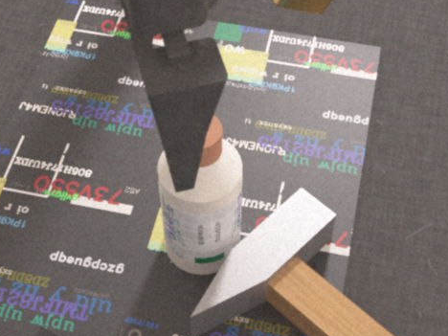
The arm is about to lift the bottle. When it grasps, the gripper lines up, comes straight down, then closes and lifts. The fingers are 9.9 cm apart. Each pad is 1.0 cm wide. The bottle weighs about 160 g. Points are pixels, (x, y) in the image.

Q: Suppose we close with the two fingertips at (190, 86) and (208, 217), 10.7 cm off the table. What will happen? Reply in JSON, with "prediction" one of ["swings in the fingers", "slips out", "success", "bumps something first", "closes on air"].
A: {"prediction": "success"}
